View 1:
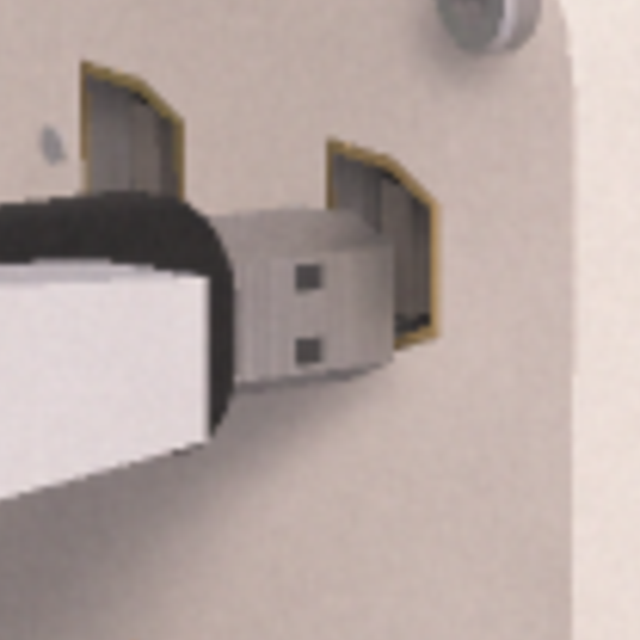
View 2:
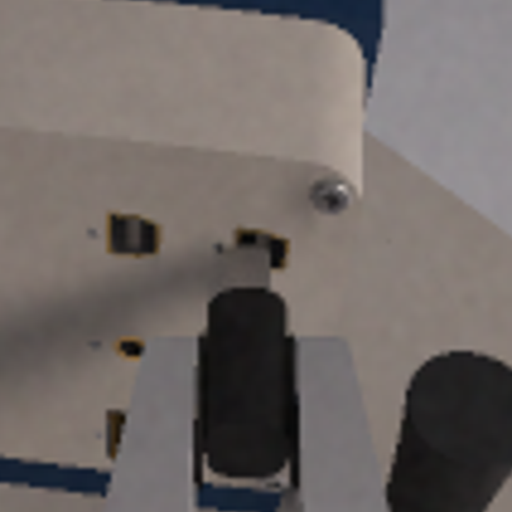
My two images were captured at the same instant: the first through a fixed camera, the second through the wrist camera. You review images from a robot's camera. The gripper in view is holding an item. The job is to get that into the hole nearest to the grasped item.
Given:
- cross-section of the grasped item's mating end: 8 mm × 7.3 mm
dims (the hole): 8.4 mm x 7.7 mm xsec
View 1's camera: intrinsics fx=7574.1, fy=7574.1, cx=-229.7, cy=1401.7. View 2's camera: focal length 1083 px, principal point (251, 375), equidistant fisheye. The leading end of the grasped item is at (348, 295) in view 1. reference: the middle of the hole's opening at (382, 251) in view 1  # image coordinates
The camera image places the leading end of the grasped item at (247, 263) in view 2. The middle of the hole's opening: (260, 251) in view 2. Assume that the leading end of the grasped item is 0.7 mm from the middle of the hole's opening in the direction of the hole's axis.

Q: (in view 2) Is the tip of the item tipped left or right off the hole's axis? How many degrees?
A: left, 4 degrees
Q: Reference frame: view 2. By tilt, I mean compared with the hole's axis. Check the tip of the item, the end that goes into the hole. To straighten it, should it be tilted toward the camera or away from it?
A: Toward the camera
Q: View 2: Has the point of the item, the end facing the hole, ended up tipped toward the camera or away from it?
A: Away from it
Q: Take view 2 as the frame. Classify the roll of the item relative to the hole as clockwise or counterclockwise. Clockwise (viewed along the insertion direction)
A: counterclockwise
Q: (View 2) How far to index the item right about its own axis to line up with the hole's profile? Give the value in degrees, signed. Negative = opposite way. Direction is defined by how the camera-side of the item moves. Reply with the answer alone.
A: 6
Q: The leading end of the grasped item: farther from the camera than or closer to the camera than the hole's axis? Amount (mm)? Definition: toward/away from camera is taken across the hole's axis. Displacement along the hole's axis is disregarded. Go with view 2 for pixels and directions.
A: farther, 2 mm
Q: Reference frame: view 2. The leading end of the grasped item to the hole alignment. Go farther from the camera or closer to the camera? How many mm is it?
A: closer, 2 mm
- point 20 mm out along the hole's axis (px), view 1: (42, 327)
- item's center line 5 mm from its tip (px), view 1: (270, 305)
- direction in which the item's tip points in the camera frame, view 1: [0.80, -0.18, 0.58]
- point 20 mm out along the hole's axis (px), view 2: (250, 348)
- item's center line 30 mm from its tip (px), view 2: (246, 403)
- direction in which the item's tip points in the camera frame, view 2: [0.00, -0.73, 0.68]
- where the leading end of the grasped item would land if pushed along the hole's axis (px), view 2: (247, 260)
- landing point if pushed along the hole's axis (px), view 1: (359, 292)
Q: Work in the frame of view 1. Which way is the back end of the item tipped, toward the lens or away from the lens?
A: Toward the lens
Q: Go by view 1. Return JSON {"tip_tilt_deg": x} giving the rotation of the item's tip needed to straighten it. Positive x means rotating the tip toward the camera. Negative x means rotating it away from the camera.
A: {"tip_tilt_deg": 6}
